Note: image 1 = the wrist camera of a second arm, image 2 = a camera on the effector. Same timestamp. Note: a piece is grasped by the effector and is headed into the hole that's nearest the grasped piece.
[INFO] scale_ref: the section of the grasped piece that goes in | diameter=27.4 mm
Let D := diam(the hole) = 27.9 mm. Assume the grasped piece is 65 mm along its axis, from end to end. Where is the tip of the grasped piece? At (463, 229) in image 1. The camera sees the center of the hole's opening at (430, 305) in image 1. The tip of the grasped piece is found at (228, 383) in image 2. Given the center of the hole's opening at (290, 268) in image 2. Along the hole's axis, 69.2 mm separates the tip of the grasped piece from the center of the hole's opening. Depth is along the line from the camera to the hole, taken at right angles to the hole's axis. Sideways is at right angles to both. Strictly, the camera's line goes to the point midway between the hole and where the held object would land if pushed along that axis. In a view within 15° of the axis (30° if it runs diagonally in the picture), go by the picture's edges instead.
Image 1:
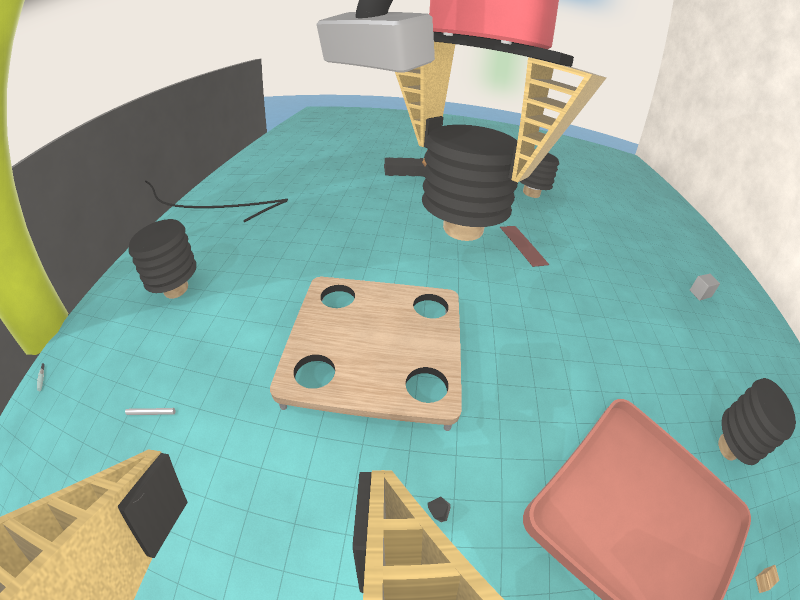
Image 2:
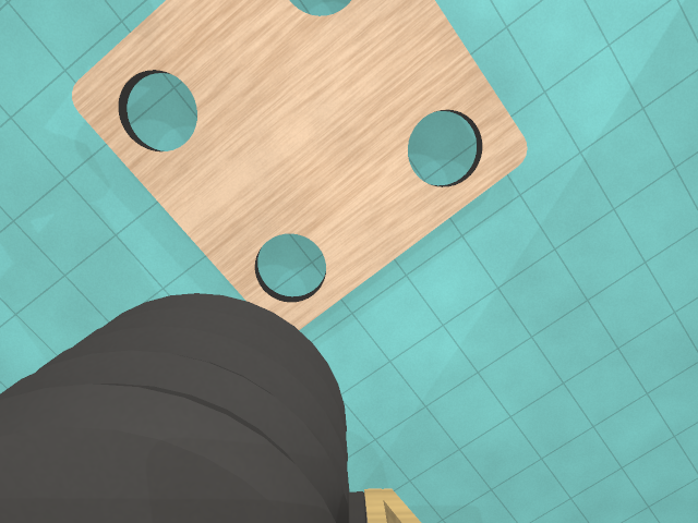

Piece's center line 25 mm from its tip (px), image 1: (467, 197)
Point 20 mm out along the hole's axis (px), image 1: (433, 286)
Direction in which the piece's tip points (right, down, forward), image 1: [-0.02, 0.70, 0.71]
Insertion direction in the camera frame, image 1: [-0.06, 0.73, 0.68]
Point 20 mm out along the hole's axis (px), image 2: (285, 283)
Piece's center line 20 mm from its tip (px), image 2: (206, 427)
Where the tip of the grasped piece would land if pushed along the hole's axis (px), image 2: (268, 295)
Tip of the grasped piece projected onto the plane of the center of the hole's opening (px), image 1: (448, 304)
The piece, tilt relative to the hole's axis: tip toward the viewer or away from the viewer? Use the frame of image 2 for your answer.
Away
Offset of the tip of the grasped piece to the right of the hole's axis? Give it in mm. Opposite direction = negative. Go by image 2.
-4.0
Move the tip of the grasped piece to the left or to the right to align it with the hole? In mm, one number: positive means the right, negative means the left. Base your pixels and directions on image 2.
4.0
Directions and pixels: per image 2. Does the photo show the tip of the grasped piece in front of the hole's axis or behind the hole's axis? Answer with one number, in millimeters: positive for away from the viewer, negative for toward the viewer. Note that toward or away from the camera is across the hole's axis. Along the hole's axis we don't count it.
13.9
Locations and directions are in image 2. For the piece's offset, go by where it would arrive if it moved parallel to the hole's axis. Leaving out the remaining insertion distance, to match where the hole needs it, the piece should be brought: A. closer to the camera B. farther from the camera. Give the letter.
A
